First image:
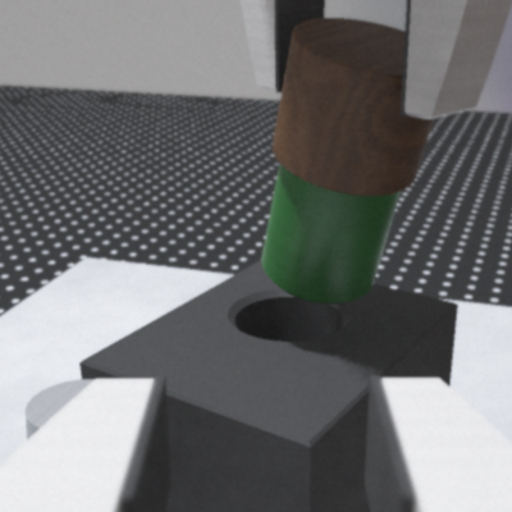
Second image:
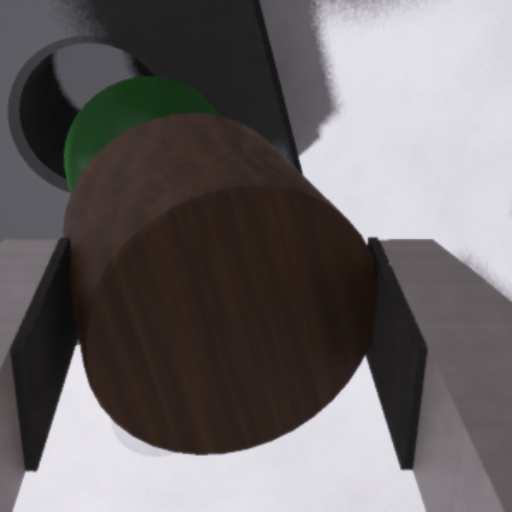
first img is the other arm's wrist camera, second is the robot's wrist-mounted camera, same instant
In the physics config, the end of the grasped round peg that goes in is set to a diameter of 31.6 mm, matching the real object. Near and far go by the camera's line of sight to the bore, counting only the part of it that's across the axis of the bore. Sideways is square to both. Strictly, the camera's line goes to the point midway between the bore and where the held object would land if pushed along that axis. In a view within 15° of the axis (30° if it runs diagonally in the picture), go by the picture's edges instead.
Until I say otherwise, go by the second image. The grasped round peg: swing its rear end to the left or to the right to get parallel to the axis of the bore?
left
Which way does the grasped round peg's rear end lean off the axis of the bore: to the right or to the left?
right
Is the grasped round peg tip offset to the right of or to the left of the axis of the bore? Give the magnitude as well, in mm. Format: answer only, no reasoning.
right, 12.4 mm
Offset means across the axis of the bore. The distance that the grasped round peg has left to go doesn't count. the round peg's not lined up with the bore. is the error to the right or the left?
to the right
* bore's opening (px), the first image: (289, 313)
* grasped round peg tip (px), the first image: (316, 274)
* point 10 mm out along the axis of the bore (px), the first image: (289, 282)
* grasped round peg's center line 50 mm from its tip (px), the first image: (357, 104)
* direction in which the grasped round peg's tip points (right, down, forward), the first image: [-0.16, 0.79, 0.59]
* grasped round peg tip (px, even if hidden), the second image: (145, 152)
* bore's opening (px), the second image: (92, 119)
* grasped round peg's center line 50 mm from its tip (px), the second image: (208, 273)
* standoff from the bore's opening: 17.0 mm
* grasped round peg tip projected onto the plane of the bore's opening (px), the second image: (152, 125)
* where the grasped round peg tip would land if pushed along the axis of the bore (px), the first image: (315, 328)
